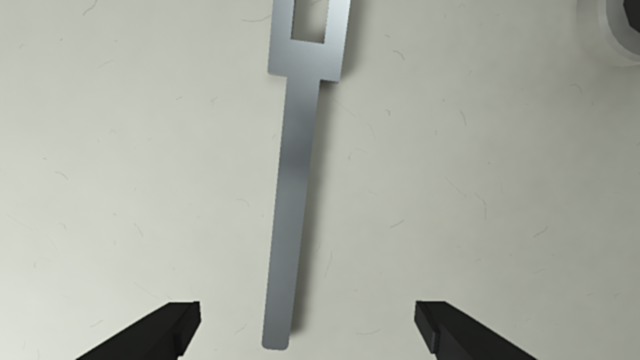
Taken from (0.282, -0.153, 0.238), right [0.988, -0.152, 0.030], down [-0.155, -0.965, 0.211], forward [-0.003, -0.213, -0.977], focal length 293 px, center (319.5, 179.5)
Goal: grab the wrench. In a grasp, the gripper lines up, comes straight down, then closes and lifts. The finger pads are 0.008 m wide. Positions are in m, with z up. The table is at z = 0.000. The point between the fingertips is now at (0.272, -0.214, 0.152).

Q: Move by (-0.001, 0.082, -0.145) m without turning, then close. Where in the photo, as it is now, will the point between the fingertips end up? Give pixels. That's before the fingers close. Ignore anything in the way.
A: (291, 90)

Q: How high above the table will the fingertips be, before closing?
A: 0.007 m

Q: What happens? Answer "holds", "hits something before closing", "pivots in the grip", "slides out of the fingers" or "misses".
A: pivots in the grip
